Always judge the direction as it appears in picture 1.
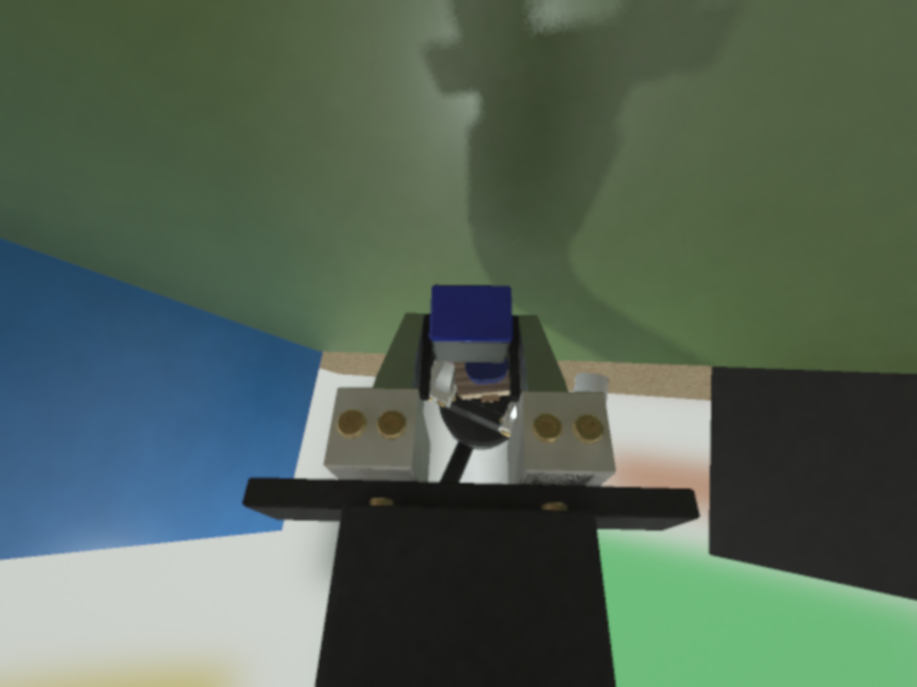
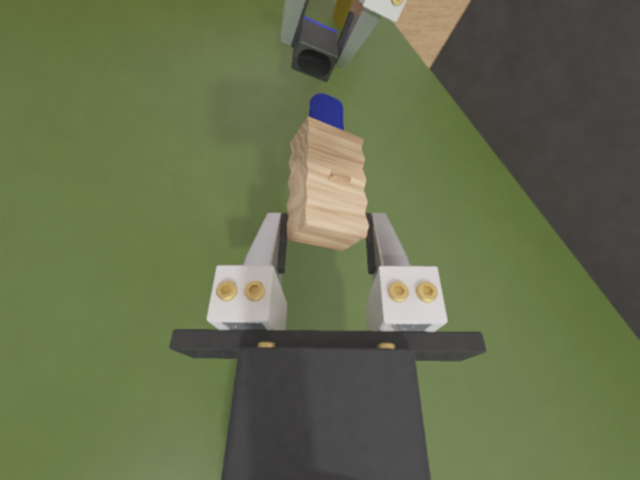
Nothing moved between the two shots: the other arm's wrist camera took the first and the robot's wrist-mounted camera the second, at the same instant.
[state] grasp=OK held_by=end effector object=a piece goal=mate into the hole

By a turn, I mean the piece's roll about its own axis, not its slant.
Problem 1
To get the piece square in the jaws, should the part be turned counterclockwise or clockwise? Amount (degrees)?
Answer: 30° clockwise
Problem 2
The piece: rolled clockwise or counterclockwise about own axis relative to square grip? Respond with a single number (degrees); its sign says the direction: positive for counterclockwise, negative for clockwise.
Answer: 30
